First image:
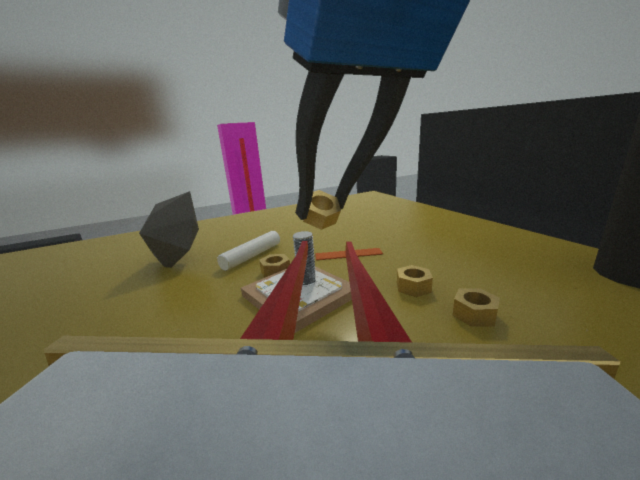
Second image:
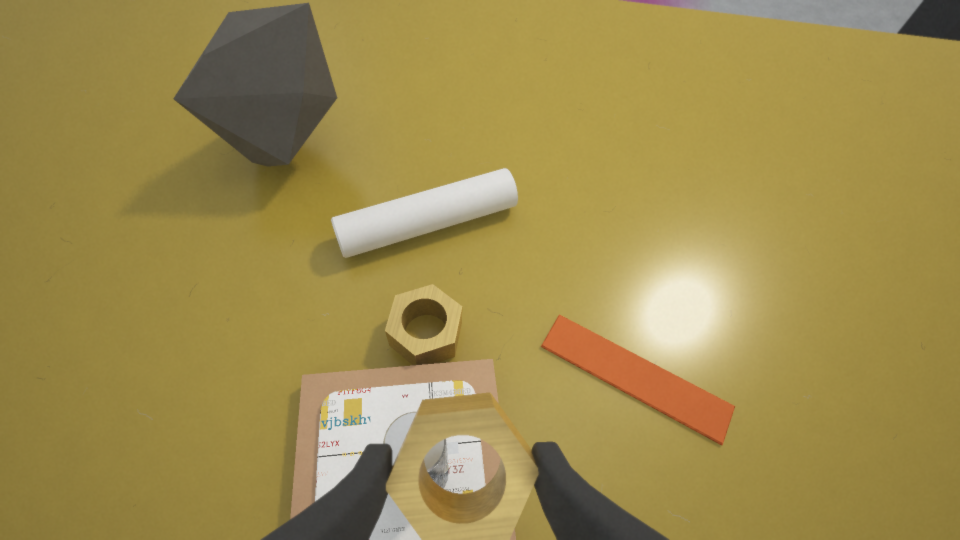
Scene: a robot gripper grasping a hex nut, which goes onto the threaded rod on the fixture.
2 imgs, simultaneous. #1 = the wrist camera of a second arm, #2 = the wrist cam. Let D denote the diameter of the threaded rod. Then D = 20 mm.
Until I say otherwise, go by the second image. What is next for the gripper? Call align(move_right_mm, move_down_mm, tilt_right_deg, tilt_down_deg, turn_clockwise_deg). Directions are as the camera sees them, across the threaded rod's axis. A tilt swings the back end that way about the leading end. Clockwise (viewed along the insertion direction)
align(-14.6, -7.1, 0, -31, 0)
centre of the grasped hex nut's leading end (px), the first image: [318, 216]
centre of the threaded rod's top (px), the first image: [302, 234]
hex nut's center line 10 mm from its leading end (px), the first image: [320, 208]
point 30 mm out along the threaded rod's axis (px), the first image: [300, 204]
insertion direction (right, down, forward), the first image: [0.06, 0.93, 0.35]
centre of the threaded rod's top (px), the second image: [414, 442]
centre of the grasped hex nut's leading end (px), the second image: [462, 454]
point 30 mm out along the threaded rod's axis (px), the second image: [405, 414]
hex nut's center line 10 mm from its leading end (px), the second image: [462, 468]
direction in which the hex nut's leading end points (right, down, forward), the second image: [-0.02, 0.02, 1.00]
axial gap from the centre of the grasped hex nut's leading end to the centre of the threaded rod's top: 16.7 mm
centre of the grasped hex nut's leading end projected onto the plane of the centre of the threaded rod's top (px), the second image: [461, 466]
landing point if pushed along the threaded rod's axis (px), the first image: [319, 232]

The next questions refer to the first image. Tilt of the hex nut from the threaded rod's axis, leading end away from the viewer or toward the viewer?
away
